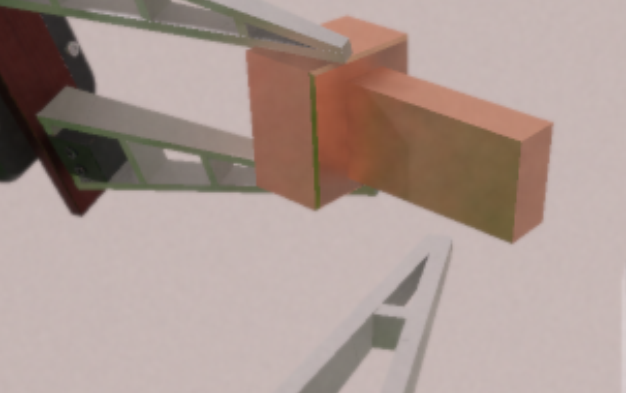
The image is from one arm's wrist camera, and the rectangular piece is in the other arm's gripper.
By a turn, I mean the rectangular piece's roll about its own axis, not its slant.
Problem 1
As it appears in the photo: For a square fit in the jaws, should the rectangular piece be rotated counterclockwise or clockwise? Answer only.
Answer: counterclockwise

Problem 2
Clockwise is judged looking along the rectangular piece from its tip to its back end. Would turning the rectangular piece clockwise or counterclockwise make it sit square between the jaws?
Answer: counterclockwise

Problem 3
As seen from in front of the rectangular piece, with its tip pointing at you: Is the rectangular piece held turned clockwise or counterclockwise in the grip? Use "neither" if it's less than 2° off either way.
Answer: clockwise

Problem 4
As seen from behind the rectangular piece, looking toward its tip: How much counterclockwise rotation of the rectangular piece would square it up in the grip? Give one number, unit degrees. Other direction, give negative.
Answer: -18
